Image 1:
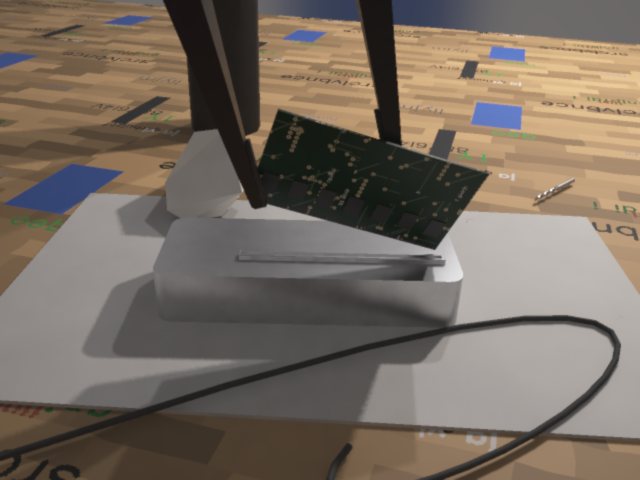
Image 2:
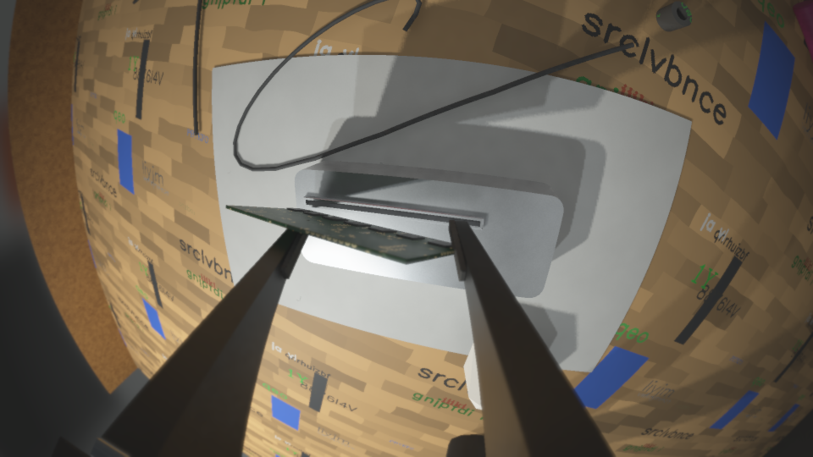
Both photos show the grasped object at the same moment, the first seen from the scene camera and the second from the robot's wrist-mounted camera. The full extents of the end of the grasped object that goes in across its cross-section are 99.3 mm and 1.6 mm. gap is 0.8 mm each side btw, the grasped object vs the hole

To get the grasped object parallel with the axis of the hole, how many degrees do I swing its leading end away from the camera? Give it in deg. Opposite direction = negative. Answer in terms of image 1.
-19
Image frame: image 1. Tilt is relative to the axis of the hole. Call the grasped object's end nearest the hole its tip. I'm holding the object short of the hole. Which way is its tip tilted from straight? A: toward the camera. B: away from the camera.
B
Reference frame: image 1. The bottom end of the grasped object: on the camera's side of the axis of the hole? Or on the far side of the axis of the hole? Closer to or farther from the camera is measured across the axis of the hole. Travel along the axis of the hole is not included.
far side
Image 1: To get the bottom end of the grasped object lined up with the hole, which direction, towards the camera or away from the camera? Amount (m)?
towards, 0.0023 m
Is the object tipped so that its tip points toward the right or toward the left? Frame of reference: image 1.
Its tip points toward the left.
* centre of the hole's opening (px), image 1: x=342, y=254
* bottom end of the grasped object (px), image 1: x=343, y=224
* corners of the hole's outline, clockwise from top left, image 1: x=245, y=250, x=438, y=255, x=439, y=258, x=244, y=253
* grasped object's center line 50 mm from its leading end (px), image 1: x=382, y=152
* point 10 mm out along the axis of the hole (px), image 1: x=343, y=237
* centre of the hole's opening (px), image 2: x=386, y=211
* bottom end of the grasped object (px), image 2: x=375, y=227
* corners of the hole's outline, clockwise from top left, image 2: x=307, y=199, x=478, y=220, x=477, y=226, x=307, y=204
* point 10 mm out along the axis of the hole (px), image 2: x=379, y=218
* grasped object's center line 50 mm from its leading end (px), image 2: x=298, y=226
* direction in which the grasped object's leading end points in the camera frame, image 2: [0.49, 0.00, 0.87]
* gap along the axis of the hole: 0.0160 m
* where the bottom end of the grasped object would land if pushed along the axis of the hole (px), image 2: x=385, y=215
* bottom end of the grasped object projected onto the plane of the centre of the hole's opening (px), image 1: x=342, y=252
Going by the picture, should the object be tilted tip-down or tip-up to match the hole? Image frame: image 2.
tip-up
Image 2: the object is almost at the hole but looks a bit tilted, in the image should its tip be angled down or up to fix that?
its tip should be angled up.
